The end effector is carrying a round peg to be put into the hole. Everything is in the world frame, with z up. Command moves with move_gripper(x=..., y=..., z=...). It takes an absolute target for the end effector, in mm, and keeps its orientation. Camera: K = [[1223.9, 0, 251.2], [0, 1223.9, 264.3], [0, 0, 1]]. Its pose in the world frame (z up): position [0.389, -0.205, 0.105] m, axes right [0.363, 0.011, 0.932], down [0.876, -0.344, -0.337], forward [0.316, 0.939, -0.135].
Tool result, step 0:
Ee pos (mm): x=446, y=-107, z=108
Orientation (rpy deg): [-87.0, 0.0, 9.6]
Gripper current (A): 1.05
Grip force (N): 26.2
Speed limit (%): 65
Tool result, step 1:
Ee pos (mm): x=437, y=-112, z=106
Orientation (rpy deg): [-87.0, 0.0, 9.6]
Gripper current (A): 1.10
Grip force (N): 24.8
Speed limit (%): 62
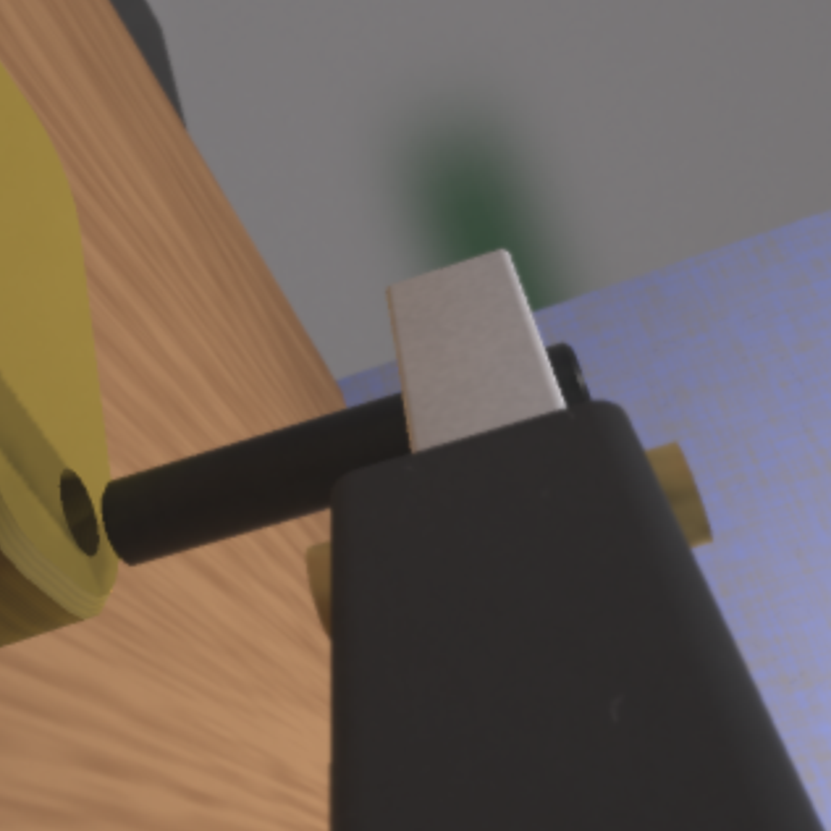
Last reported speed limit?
62%

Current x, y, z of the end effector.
x=437, y=-112, z=106

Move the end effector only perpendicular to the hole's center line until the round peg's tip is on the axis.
move_gripper(x=435, y=-112, z=106)

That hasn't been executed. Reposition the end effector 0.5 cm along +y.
move_gripper(x=437, y=-107, z=106)
